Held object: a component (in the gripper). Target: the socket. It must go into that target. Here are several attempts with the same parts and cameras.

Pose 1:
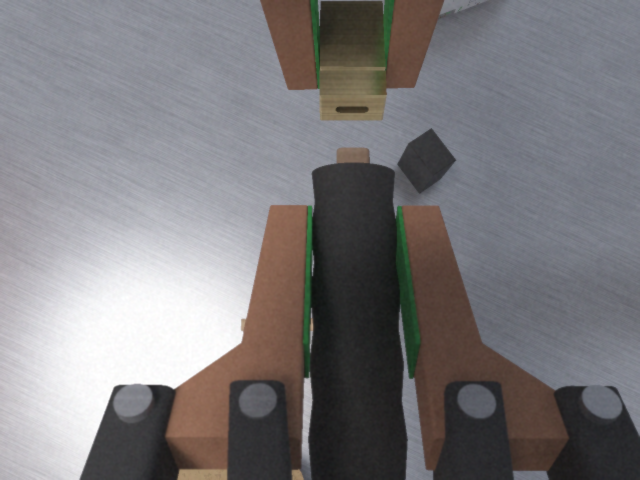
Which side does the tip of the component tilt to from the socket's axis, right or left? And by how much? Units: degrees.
0°

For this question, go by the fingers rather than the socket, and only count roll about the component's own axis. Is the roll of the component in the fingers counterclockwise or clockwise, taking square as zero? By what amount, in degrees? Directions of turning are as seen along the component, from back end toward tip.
0°

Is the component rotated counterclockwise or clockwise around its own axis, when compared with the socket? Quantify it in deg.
0°
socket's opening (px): [352, 109]

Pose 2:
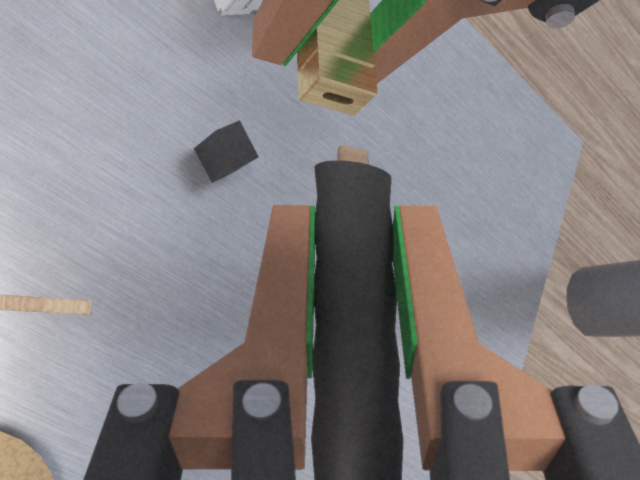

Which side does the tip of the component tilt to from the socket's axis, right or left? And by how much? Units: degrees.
right, 3°

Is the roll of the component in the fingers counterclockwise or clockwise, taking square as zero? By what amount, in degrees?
clockwise, 23°

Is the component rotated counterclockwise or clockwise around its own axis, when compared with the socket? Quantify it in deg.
counterclockwise, 6°
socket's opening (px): [338, 98]

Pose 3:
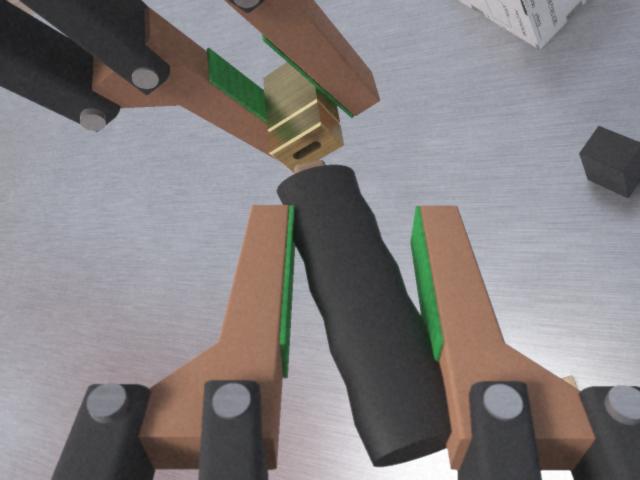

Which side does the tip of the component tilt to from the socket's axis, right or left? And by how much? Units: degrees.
left, 10°

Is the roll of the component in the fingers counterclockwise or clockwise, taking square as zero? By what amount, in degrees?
counterclockwise, 2°

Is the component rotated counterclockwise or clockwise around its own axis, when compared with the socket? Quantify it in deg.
clockwise, 34°
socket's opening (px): [306, 150]

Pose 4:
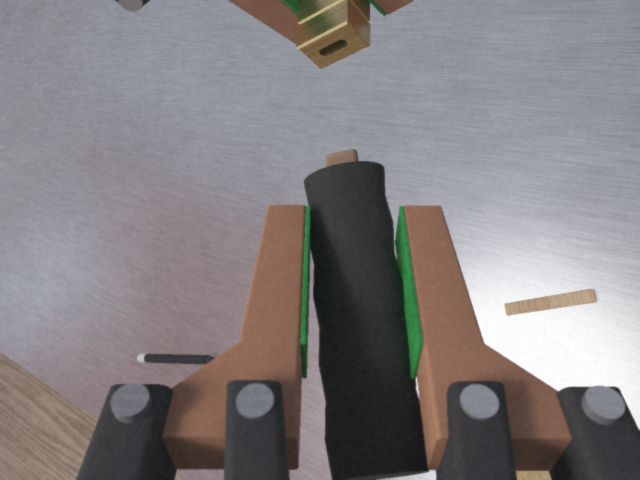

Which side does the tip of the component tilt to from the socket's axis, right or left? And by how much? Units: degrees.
left, 6°

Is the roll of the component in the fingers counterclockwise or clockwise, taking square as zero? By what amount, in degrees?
counterclockwise, 13°

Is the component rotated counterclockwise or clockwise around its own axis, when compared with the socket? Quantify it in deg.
clockwise, 24°
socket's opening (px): [333, 47]

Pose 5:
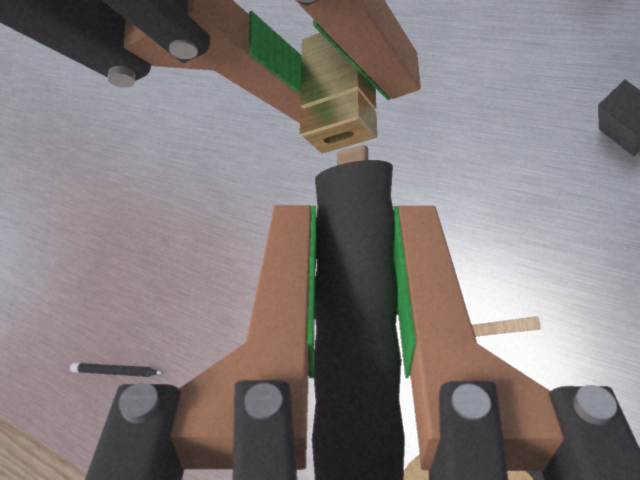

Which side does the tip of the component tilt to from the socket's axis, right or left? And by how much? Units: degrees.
0°

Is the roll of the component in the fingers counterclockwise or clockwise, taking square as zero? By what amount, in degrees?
counterclockwise, 27°

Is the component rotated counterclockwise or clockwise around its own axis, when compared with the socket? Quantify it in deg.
clockwise, 2°
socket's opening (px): [338, 137]

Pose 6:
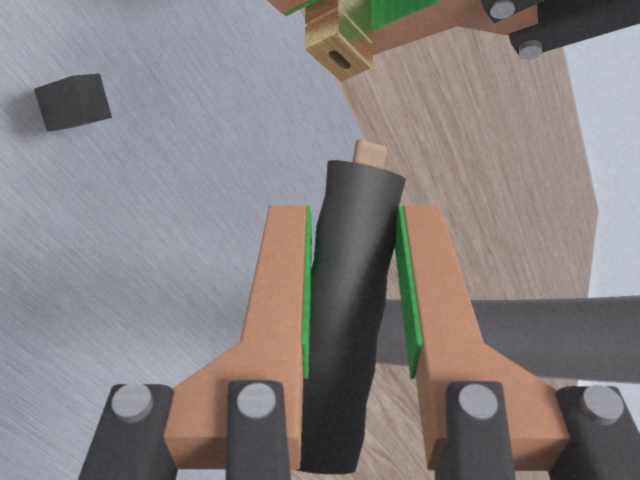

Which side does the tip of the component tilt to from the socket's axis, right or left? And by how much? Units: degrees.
right, 11°

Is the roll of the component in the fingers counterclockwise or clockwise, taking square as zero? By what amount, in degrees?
clockwise, 22°

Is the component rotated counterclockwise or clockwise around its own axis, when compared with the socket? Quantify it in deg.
counterclockwise, 31°
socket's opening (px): [339, 60]
